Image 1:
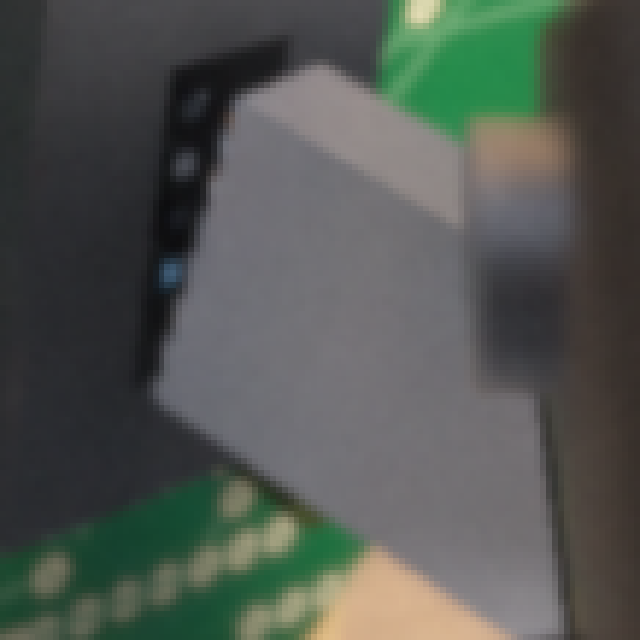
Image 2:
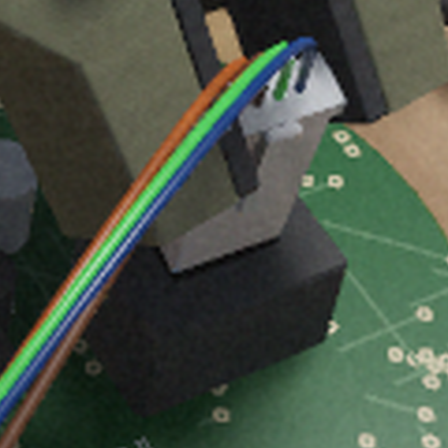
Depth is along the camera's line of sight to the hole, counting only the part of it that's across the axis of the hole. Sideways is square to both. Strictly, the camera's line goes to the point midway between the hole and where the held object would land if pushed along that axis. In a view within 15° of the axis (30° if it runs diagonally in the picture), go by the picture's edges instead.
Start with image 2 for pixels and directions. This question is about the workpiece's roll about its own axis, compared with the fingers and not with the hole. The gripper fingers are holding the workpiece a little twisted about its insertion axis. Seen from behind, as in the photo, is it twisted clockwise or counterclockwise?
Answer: Clockwise

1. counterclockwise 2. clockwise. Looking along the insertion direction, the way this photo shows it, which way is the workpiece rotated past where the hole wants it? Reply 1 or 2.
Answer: 2

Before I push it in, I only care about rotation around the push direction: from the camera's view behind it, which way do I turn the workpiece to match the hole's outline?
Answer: Counterclockwise

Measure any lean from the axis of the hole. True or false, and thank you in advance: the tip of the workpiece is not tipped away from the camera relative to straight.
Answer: False

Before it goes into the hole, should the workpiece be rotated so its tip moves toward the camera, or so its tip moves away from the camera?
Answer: It should be rotated so its tip moves toward the camera.

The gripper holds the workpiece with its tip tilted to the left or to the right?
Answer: The tip is tilted to the left.

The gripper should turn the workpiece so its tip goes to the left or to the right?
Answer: So the tip goes to the right.
